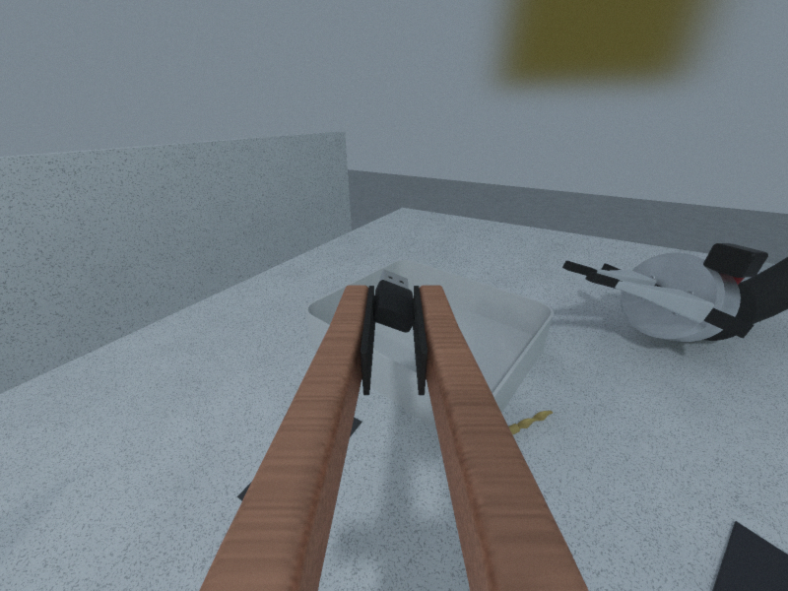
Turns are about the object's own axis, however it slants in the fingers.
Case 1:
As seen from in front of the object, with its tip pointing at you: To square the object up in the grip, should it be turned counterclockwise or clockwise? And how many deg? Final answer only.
Clockwise, 23.9°
